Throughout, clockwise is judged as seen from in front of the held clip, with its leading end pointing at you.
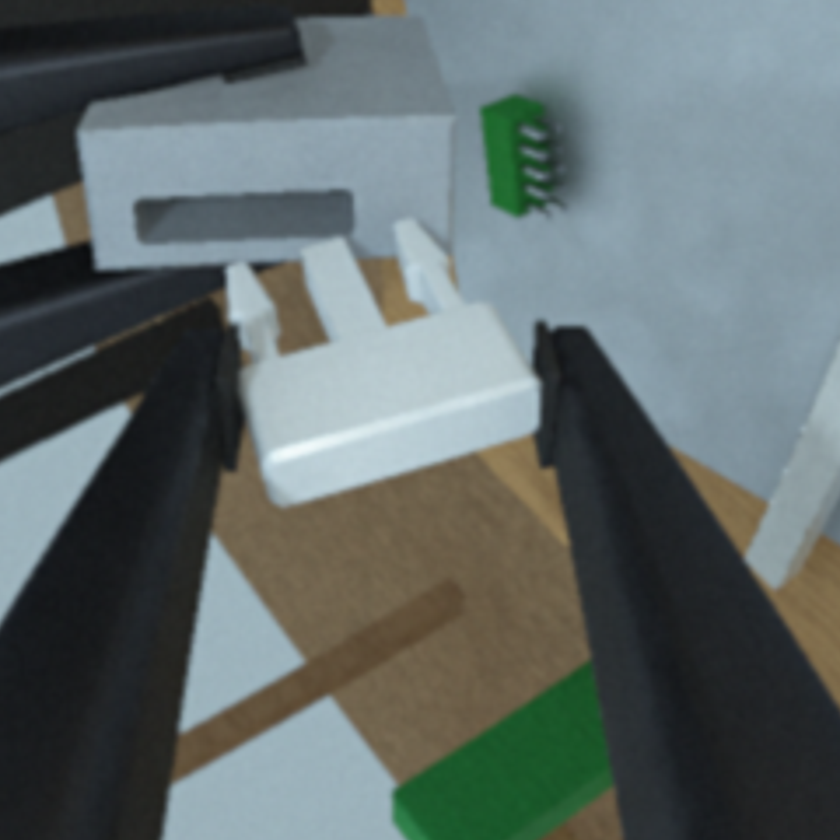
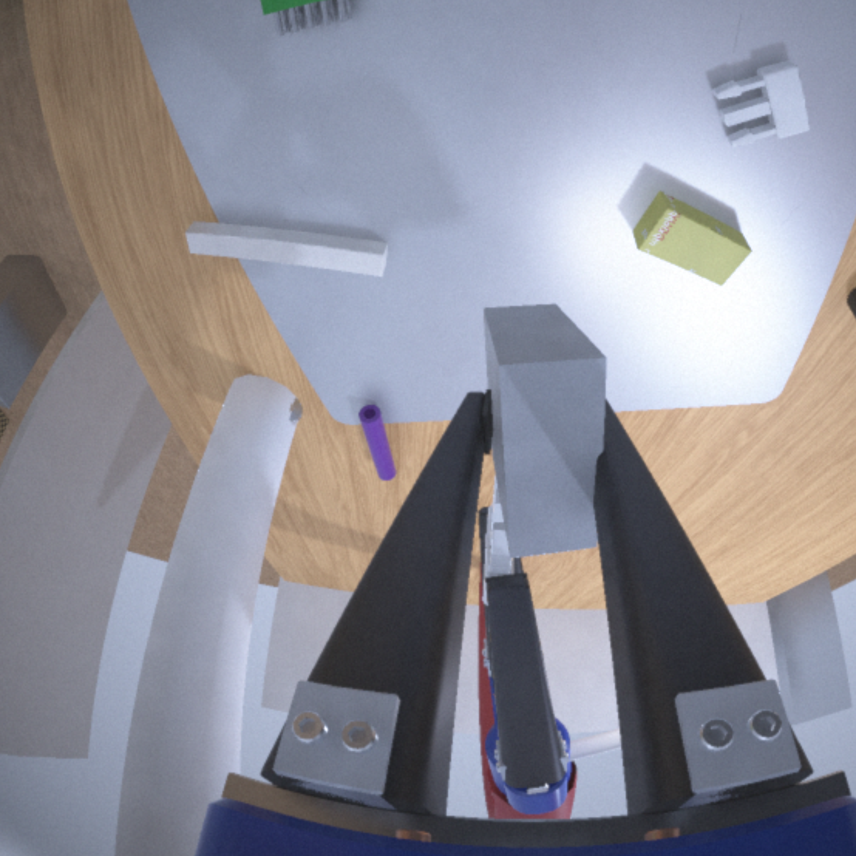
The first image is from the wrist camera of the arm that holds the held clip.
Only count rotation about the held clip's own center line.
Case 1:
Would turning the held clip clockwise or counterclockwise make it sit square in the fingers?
counterclockwise

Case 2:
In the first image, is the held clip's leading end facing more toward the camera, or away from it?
away
